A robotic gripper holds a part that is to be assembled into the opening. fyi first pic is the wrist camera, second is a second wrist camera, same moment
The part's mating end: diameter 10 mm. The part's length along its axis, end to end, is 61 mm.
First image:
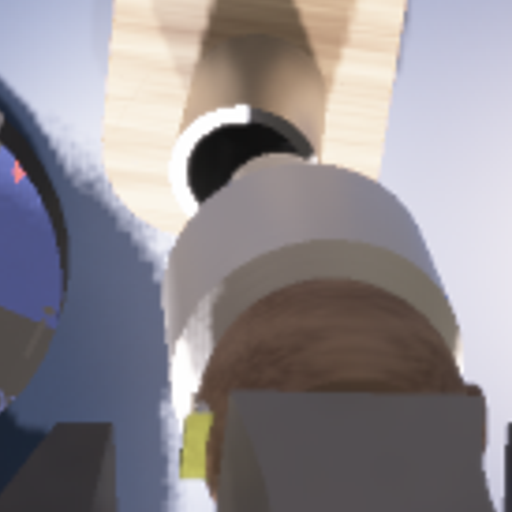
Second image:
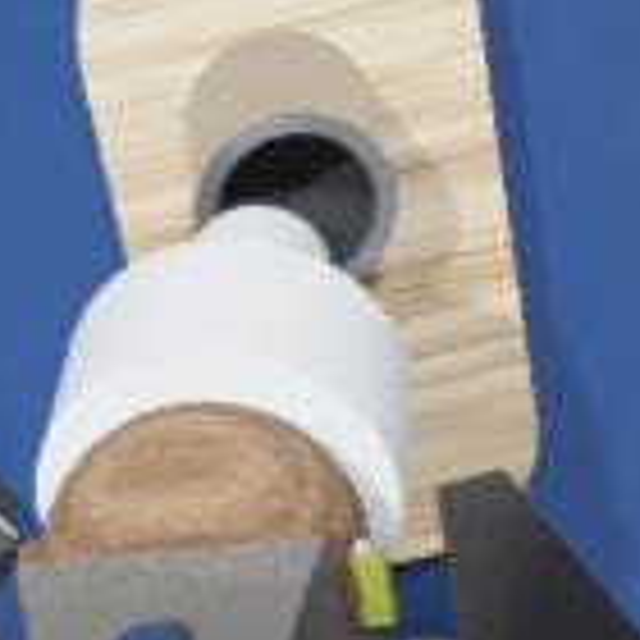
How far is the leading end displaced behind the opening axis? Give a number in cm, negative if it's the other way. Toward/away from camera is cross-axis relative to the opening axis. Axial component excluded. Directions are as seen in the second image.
0.1
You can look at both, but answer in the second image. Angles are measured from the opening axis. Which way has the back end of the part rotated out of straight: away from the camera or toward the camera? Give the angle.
Away from the camera, 4.6°
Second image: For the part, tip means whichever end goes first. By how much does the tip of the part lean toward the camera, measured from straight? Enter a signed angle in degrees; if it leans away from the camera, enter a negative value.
4.6°
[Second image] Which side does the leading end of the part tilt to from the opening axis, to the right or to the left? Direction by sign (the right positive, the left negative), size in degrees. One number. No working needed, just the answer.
10.5
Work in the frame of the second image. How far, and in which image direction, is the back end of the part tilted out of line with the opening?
10.5° to the left
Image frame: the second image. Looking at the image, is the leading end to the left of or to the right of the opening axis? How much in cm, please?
Left, 0.3 cm
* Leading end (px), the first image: [275, 199]
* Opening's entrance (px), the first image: [244, 174]
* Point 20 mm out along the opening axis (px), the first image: [224, 294]
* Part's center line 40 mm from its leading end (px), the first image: [344, 468]
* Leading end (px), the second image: [260, 264]
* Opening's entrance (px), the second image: [296, 208]
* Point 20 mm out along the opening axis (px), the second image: [322, 336]
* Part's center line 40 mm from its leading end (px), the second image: [195, 629]
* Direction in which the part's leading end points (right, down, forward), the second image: [0.15, -0.65, 0.74]
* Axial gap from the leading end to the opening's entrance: 0.5 cm
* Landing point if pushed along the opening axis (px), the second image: [254, 231]
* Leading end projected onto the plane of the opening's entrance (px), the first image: [279, 169]
